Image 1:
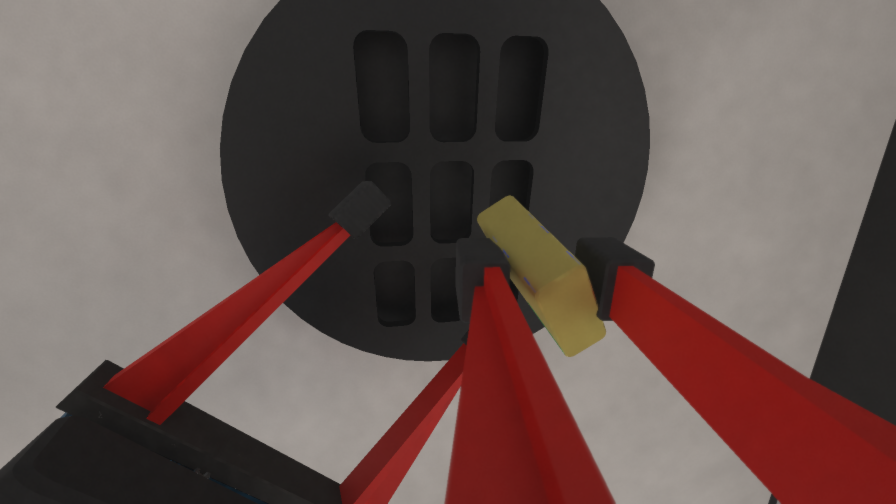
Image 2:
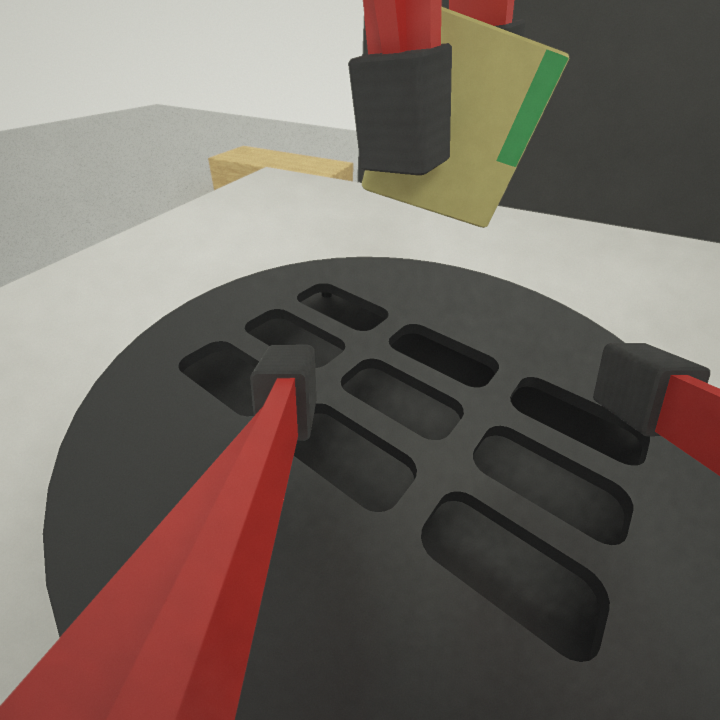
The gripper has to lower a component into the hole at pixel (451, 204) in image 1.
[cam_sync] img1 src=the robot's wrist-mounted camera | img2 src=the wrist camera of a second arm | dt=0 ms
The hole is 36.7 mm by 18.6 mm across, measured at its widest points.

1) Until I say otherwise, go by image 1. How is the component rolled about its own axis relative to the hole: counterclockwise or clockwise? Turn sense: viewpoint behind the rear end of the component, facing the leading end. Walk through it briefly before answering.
Across its leading end, its midline runs from [495, 250] to [526, 230]
Matched to the hole, that would run from [494, 242] to [527, 238]
So it's rolled about 31° counterclockwise
Answer: Counterclockwise
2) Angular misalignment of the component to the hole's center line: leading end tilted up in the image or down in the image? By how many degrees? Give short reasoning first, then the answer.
Leading end at [511, 240]
30 mm back along its center line: [570, 312]
If it were straight, that would be at [555, 297]
The difference has a component of 18.6 px down in the image
At about 3.83 px/mm, that's 18.6 / 3.83 = 4.9 mm
Its rear end leans asin(4.9 / 30) = 9° that way, so its leading end points up in the image
Answer: Up, 9°
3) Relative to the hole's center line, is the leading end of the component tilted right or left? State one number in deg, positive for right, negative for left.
-9
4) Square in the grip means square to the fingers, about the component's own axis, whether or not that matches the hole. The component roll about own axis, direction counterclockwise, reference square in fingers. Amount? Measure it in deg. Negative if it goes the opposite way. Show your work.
Across its leading end, its midline runs from [495, 250] to [526, 230]
Square in the fingers, that would run from [494, 243] to [527, 237]
So it's rolled about 29° counterclockwise
Answer: 29
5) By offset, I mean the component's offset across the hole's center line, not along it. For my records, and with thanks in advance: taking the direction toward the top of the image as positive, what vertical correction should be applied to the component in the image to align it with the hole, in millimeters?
-6.0 mm
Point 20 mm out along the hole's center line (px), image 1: [460, 221]
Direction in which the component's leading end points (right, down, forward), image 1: [-0.30, -0.56, 0.77]
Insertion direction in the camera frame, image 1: [-0.16, -0.44, 0.88]
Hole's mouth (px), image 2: [400, 395]
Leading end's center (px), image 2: [424, 202]
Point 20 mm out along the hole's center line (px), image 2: [408, 342]
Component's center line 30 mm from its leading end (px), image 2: [484, 40]
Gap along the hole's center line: 52.7 mm
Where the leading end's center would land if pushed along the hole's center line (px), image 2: [398, 371]
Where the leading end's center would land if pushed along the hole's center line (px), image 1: [471, 189]
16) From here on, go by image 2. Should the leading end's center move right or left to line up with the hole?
Right
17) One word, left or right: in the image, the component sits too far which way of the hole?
left
